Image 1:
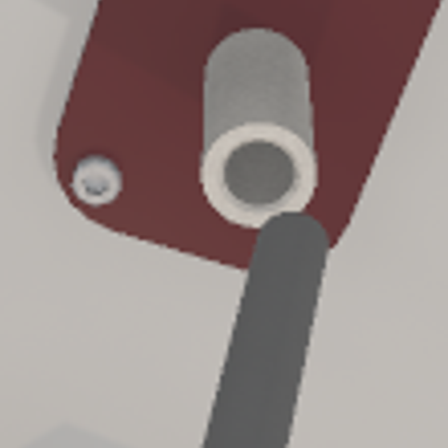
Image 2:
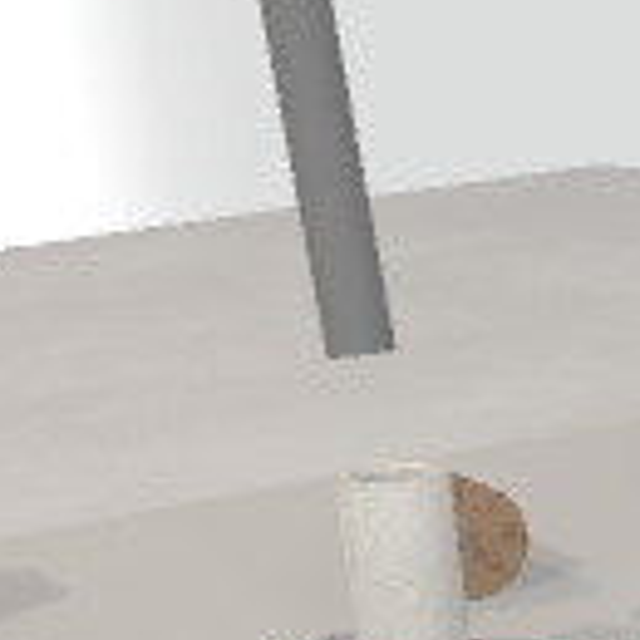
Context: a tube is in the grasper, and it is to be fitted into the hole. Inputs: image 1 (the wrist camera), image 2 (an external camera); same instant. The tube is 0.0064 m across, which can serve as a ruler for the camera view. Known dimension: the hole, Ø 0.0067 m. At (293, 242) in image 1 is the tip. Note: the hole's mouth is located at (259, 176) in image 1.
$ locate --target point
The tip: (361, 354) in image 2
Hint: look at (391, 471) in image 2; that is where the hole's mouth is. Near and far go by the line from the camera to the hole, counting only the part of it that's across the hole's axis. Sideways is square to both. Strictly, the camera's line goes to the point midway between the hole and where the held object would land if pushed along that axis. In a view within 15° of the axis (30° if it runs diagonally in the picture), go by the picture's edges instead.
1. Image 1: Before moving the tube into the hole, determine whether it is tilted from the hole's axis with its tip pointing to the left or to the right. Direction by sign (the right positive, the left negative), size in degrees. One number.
8.7
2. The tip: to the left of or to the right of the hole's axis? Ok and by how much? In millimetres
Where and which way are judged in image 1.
right, 3 mm
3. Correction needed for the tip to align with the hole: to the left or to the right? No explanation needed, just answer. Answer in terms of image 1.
left
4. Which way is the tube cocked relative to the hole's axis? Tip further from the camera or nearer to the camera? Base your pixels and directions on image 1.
nearer
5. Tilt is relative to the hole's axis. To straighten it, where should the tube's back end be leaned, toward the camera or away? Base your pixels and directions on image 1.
It should be leaned toward the camera.
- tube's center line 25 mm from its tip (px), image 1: (253, 408)
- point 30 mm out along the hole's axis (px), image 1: (263, 334)
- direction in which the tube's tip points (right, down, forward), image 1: [0.15, -0.57, 0.81]
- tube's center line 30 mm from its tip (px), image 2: (303, 38)
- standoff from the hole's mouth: 12 mm
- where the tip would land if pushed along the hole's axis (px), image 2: (379, 479)
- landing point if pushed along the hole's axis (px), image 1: (289, 182)
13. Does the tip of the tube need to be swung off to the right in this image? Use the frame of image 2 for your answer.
No.
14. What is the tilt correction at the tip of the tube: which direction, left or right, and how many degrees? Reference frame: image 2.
Left, 2.7°
